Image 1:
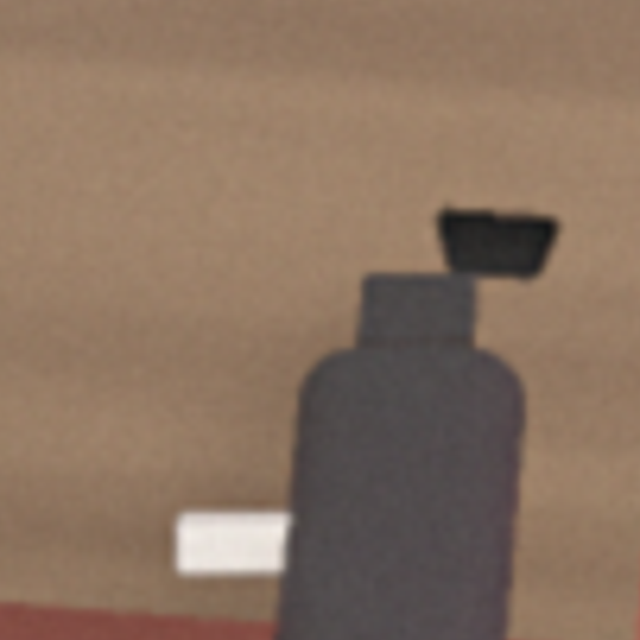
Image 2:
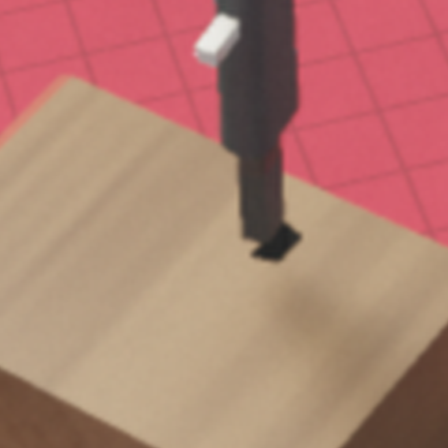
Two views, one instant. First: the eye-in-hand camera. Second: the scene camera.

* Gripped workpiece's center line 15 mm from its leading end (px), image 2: (259, 112)
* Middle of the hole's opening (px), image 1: (496, 244)
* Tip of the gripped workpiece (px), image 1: (421, 298)
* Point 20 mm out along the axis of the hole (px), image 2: (269, 88)
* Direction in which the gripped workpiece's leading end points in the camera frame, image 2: [0.09, 0.58, 0.81]
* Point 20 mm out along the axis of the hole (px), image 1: (504, 379)
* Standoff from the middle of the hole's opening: 5.8 mm
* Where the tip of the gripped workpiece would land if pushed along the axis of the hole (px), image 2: (267, 269)
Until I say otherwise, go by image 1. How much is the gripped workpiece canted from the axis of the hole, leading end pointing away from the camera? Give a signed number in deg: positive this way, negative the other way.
-2
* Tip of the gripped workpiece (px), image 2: (265, 226)
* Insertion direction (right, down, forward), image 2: [0.09, 0.61, 0.79]
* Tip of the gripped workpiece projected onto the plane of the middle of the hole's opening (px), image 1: (421, 261)
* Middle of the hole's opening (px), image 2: (278, 243)
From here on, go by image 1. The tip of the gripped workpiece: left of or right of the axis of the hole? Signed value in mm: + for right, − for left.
-3.3
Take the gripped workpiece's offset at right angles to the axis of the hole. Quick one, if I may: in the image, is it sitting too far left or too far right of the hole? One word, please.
left
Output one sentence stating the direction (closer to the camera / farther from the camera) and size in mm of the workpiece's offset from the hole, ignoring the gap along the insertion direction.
The workpiece is 0.6 mm farther from the camera.
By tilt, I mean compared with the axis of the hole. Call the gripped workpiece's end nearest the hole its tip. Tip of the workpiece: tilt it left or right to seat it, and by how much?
Left by 2°
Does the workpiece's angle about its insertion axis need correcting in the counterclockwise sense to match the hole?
No.
